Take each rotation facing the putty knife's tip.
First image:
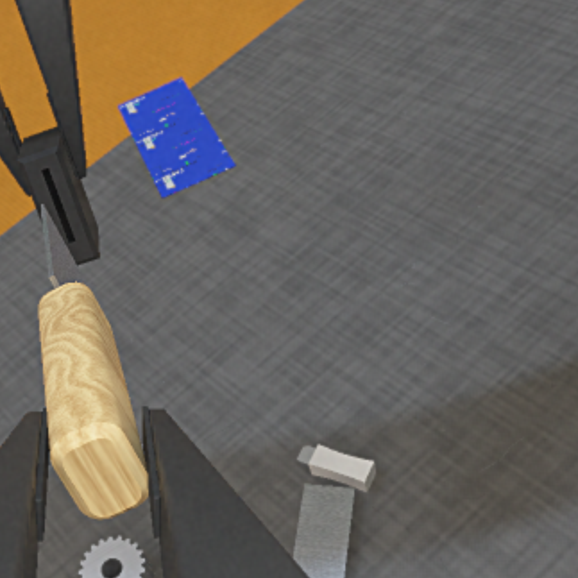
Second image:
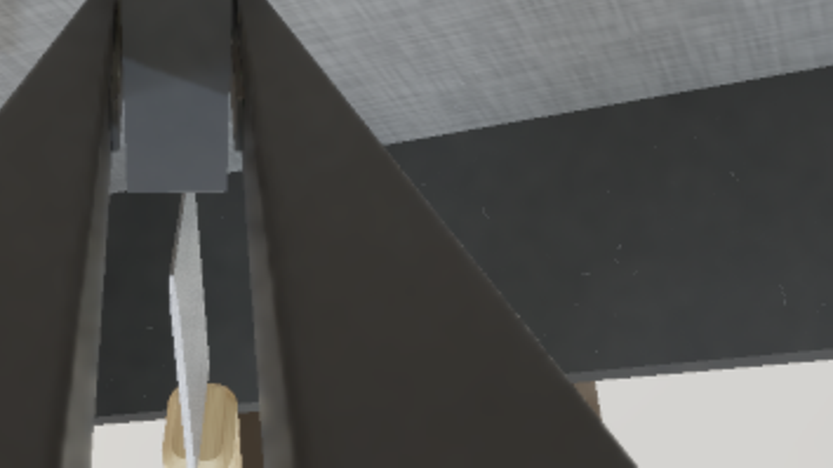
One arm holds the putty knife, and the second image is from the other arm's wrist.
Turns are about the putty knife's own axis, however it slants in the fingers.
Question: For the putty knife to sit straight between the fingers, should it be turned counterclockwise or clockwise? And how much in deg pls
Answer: Counterclockwise, 25°
